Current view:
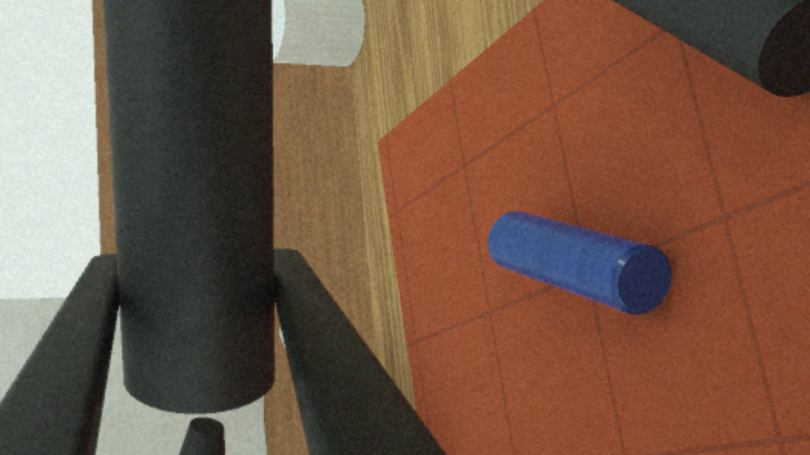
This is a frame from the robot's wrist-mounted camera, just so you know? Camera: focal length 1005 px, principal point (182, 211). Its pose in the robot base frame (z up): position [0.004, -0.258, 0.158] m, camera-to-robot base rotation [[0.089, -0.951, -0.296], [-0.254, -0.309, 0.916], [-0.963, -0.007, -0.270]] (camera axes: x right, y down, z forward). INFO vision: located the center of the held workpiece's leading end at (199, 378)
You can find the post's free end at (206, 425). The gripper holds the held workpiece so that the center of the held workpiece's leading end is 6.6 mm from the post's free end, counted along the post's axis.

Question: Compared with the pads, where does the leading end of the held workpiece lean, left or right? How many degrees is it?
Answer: 0 degrees
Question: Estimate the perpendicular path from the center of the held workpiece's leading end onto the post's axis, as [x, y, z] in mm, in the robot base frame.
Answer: [-0.1, -0.1, -1.9]
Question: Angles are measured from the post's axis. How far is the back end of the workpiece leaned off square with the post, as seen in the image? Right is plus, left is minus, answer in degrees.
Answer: -9°
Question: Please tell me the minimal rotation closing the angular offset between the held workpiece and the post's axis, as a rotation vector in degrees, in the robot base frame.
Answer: [0, 9, -2]
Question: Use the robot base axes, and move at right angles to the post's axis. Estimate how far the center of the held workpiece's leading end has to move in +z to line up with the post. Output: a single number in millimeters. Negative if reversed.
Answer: -1.9
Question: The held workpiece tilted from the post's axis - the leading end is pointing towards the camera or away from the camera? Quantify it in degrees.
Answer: Away, 1 degree
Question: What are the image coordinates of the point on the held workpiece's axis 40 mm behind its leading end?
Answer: (189, 59)
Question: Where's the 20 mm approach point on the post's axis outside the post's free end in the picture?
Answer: (229, 280)
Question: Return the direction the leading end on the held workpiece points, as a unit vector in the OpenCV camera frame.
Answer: [0.03, 0.96, 0.29]
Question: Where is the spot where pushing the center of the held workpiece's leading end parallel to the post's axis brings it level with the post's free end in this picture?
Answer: (192, 425)
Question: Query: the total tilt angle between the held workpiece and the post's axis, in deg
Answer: 9 degrees
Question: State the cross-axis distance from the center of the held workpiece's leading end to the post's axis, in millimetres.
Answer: 1.9 mm
